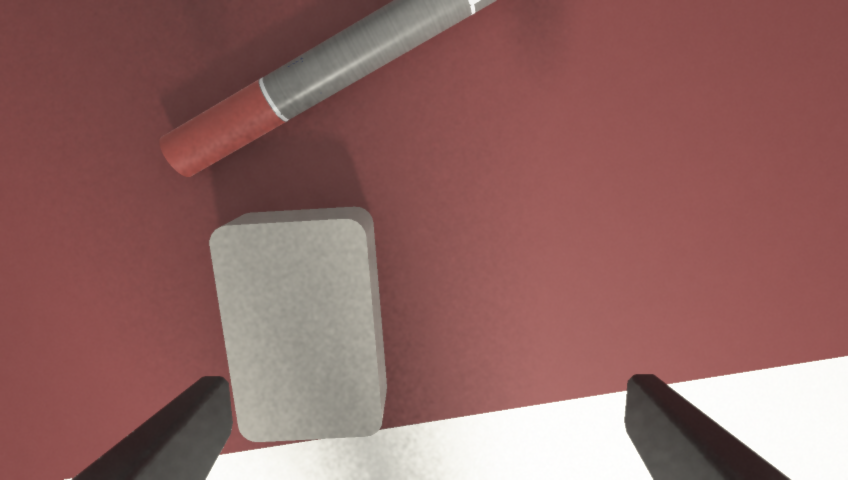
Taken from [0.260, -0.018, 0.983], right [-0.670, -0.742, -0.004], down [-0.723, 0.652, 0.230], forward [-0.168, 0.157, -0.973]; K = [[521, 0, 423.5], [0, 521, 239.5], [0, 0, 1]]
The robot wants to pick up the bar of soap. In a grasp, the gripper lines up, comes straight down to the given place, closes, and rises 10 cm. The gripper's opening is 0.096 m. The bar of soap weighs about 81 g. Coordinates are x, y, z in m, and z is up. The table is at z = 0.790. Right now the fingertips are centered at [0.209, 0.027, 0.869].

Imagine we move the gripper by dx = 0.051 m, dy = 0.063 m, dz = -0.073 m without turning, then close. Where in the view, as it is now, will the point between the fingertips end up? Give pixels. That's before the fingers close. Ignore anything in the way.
[215, 311]

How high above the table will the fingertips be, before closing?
0.006 m

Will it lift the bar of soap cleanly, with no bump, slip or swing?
No

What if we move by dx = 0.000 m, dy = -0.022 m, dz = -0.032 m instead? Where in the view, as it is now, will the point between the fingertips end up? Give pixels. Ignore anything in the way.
[481, 301]

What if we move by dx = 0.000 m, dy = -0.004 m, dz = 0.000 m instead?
[440, 392]

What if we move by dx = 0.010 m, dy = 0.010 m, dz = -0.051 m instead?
[384, 320]

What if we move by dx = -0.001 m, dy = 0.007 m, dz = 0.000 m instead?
[407, 422]

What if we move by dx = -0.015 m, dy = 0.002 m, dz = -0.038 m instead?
[454, 373]
